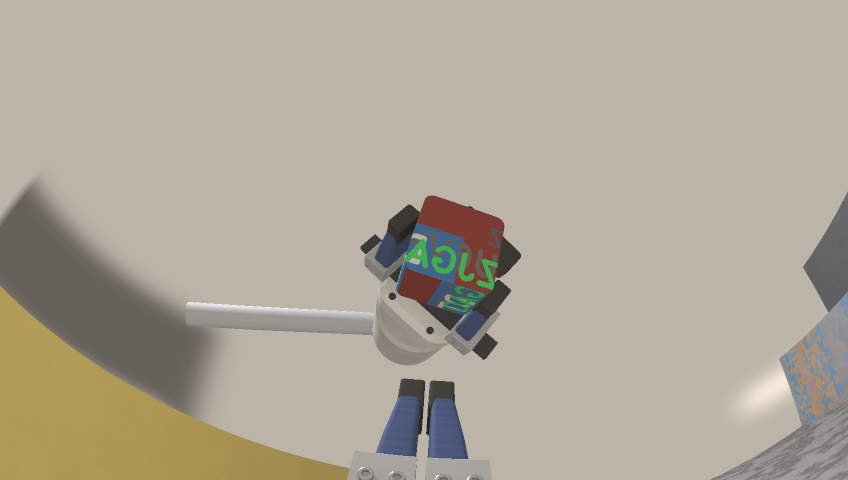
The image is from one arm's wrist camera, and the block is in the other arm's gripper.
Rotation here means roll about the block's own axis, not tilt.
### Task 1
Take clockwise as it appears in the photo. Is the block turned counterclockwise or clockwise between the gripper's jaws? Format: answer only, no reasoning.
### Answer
counterclockwise

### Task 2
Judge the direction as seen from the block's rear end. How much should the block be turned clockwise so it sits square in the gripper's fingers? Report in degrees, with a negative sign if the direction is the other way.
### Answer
-26
